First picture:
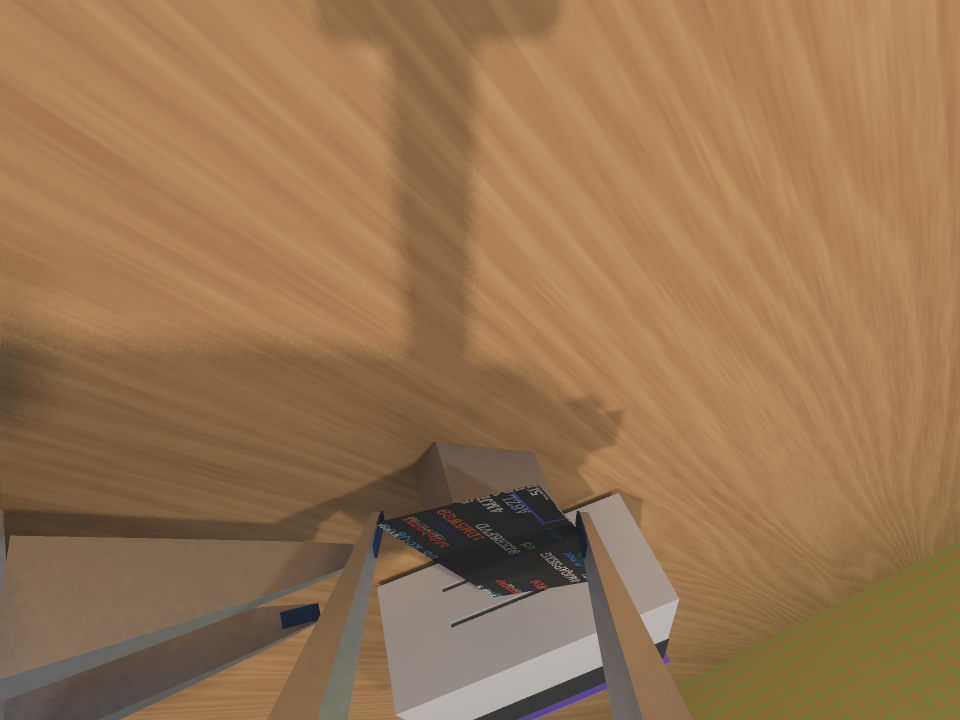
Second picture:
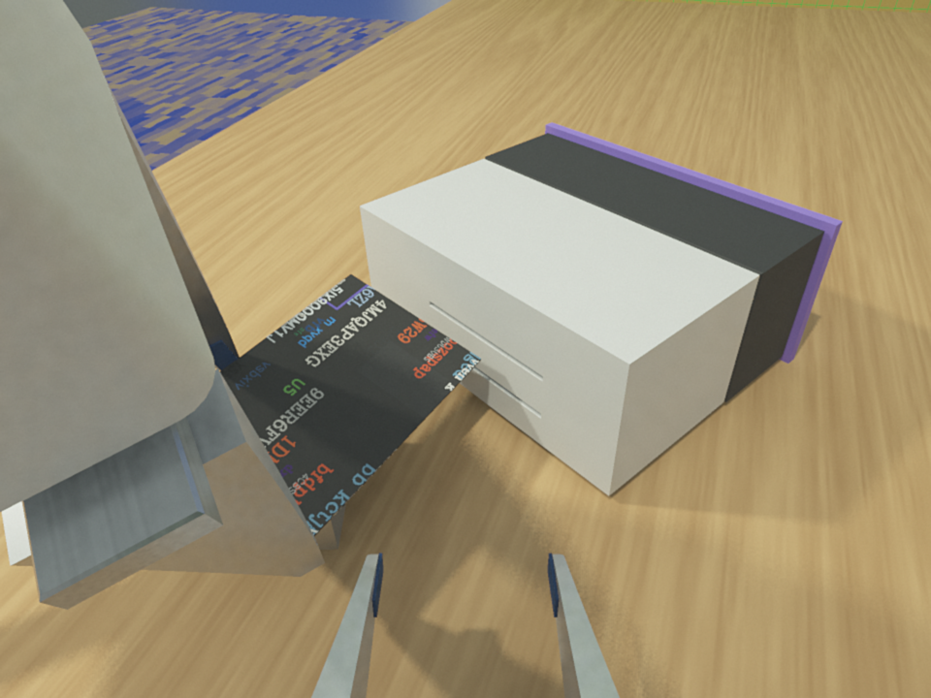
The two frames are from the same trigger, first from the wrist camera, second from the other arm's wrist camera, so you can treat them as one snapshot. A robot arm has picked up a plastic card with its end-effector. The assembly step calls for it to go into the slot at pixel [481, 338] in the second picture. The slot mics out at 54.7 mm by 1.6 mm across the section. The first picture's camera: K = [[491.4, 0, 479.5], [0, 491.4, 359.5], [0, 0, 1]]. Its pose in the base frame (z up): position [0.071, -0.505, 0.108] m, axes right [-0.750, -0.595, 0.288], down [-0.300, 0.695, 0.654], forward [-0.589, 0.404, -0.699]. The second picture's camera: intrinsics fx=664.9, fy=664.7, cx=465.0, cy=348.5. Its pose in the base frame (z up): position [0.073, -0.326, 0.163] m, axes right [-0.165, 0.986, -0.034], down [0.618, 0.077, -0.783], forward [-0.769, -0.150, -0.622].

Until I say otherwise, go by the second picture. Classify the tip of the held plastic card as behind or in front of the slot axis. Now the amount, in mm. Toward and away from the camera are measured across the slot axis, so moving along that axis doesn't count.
Behind, 10.7 mm

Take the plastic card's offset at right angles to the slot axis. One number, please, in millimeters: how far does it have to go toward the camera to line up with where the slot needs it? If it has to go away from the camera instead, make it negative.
+10.7 mm

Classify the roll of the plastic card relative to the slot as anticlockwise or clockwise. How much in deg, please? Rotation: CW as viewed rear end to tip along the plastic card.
Clockwise, 17°

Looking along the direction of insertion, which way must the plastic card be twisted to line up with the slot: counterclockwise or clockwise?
counterclockwise

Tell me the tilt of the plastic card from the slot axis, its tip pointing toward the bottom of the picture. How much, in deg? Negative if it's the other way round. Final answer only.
-12

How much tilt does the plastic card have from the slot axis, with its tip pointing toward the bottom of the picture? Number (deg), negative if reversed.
-12

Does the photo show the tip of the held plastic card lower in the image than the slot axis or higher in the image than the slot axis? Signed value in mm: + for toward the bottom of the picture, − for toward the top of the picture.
-16.8

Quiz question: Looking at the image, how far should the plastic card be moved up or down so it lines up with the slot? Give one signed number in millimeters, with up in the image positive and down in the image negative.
-16.8 mm

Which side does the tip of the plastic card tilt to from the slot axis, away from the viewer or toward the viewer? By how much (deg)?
Away, 10°
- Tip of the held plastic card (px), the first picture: [553, 586]
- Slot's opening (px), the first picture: [510, 601]
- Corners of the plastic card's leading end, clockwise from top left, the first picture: [497, 594], [614, 575], [614, 577], [497, 597]
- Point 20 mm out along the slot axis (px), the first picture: [502, 585]
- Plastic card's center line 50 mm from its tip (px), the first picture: [502, 546]
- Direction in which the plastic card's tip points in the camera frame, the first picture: [0.45, 0.59, 0.67]
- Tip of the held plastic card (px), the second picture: [414, 315]
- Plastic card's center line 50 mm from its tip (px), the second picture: [307, 409]
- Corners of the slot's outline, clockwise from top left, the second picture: [430, 302], [540, 375], [540, 379], [431, 306]
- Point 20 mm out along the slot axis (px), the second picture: [433, 365]
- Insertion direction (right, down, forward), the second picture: [0.76, -0.42, 0.49]
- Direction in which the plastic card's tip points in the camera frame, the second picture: [0.56, -0.56, 0.61]
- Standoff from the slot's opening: 12.3 mm
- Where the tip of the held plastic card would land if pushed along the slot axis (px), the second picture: [443, 300]
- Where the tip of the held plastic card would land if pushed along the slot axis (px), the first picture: [556, 596]

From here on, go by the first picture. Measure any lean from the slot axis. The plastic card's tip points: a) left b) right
b

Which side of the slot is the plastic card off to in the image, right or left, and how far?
Right, 19.4 mm

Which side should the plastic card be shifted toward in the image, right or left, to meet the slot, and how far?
Left, 19.4 mm
